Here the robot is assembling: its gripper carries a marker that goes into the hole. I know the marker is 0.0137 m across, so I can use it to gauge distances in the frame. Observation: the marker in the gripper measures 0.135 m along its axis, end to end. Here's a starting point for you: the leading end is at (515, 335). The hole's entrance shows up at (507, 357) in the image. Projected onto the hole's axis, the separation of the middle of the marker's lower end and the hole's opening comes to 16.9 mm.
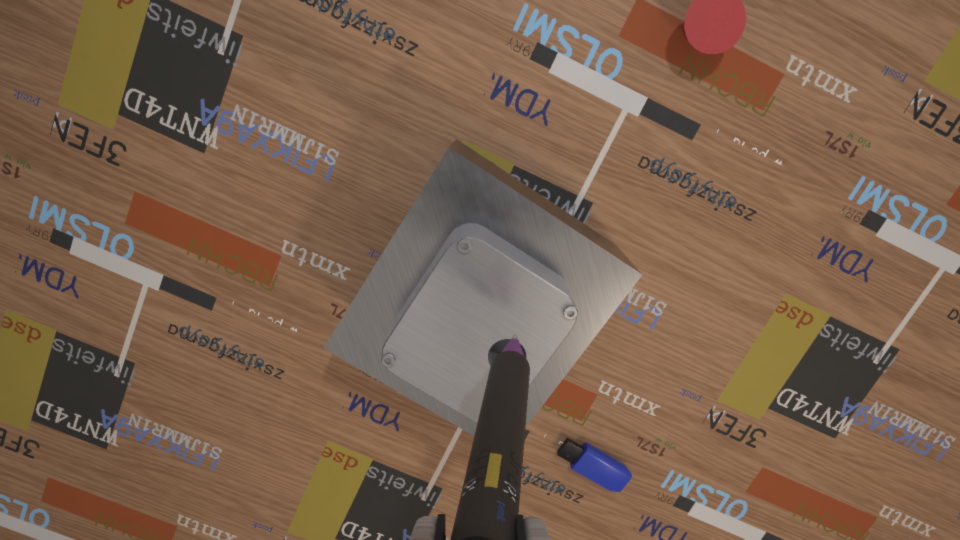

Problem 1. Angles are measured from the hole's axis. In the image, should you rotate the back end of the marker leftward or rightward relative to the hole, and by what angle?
Rightward, 6°
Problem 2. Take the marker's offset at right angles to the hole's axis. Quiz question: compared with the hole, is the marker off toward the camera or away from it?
Toward it
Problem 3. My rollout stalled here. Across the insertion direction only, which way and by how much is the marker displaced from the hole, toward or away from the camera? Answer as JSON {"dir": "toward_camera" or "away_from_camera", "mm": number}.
{"dir": "toward_camera", "mm": 16.5}
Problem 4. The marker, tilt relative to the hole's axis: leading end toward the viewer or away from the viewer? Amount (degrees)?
Away, 1°
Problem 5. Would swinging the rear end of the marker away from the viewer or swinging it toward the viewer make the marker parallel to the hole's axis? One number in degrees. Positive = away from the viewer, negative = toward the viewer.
+1
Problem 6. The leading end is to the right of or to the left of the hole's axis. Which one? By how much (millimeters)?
Right, 4.2 mm
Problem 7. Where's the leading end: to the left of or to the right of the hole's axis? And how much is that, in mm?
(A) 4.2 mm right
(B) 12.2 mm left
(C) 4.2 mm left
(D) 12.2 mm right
A
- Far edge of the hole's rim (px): (508, 374)
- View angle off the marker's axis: 22°
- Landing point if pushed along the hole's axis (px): (513, 320)
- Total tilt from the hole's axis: 6°
